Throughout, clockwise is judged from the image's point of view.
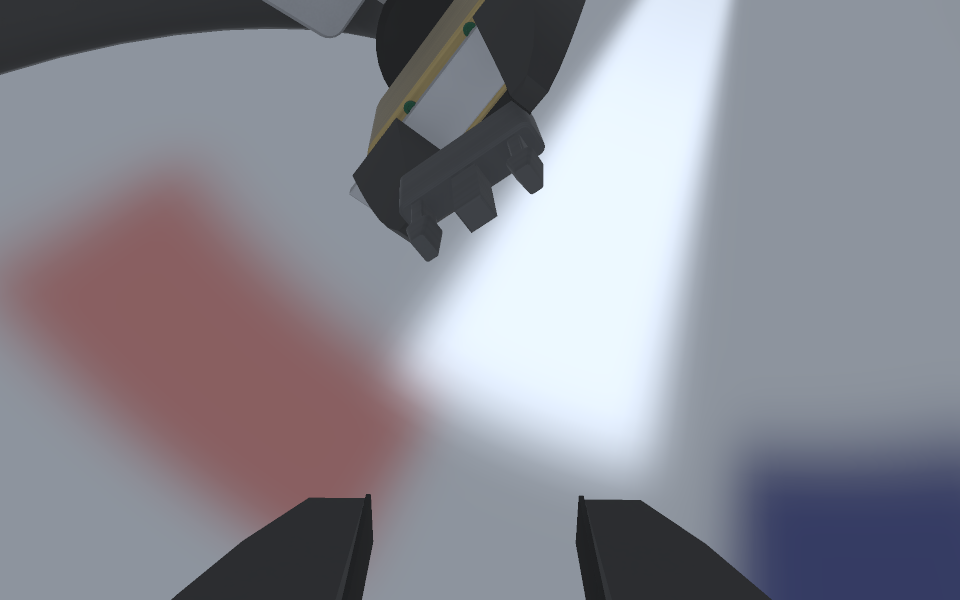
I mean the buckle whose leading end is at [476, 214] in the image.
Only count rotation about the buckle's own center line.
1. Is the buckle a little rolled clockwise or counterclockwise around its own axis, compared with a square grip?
clockwise
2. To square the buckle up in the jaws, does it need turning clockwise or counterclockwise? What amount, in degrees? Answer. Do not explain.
17 degrees counterclockwise
